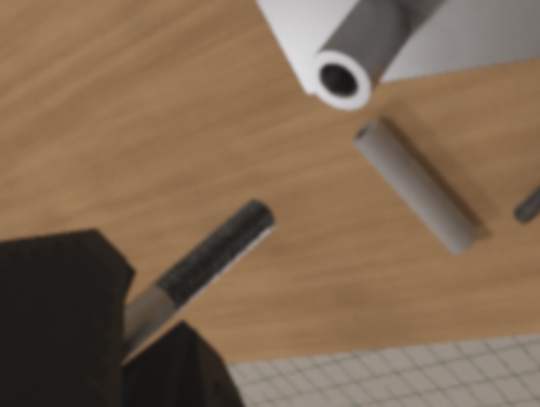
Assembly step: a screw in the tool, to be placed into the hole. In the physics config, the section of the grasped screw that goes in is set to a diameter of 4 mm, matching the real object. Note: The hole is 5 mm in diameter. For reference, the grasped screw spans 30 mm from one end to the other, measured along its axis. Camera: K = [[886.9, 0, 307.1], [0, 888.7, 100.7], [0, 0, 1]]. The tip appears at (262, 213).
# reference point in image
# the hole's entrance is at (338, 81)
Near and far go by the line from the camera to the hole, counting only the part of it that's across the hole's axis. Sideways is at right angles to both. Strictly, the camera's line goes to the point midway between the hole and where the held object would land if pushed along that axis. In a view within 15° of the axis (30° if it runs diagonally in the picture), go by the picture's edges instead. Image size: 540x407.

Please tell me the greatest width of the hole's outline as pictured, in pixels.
39
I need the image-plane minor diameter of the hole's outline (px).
27
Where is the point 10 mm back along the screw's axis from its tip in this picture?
(199, 267)
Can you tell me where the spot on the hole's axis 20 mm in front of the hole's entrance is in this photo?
(261, 184)
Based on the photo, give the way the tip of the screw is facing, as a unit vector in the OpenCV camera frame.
[0.60, -0.47, 0.64]
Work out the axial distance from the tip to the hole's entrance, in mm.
22.9
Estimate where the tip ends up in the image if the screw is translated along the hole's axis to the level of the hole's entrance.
(349, 90)
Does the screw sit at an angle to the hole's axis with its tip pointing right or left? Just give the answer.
right
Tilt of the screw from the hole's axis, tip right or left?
right
